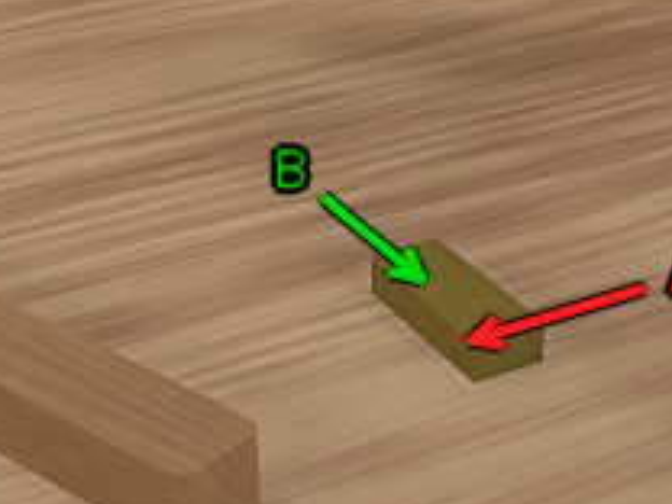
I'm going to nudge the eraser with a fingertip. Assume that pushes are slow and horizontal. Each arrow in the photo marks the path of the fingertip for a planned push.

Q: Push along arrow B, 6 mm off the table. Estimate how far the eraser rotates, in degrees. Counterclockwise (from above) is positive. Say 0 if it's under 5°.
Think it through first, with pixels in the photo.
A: The push goes from (325, 199) to (420, 278).
In the photo, it goes mostly right.
The center of mass is at (454, 307).
The push's line passes through the center of mass.
Pushing right, through the center of mass, slides it with almost no turn.
Answer: 0
